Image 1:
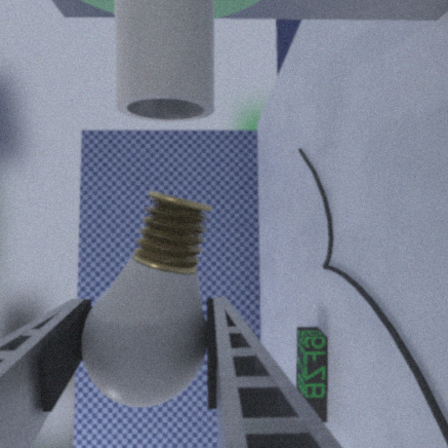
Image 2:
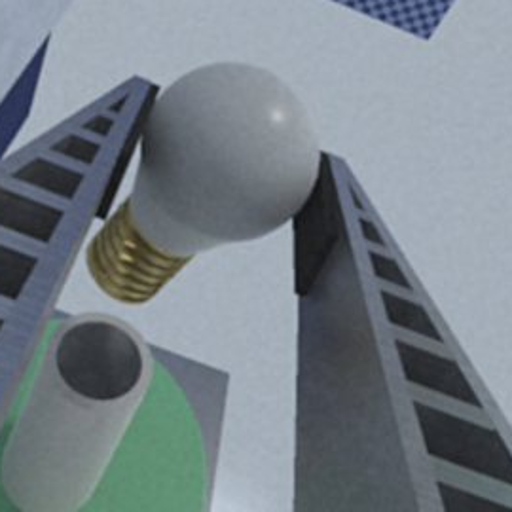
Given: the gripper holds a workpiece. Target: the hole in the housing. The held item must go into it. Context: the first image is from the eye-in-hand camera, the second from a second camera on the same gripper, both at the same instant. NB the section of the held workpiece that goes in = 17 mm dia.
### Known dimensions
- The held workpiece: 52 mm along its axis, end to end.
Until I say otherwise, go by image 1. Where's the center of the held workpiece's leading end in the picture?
[181, 198]
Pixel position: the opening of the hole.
[166, 110]
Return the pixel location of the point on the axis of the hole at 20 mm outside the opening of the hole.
[166, 196]
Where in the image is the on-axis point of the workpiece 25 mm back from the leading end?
[157, 294]
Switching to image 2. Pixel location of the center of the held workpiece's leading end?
[122, 268]
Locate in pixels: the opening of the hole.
[99, 358]
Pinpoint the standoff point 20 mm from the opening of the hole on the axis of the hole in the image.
[129, 294]
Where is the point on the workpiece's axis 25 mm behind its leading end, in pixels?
[193, 190]
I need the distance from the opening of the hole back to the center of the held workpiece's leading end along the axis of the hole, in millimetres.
20.3
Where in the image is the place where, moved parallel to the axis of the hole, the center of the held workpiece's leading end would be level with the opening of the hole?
[93, 332]
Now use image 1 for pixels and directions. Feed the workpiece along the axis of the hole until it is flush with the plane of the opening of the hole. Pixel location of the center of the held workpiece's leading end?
[180, 116]
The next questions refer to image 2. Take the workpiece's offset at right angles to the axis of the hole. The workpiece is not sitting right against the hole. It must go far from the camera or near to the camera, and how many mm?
Near to the camera, by 5.0 mm.
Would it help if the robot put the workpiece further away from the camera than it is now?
No
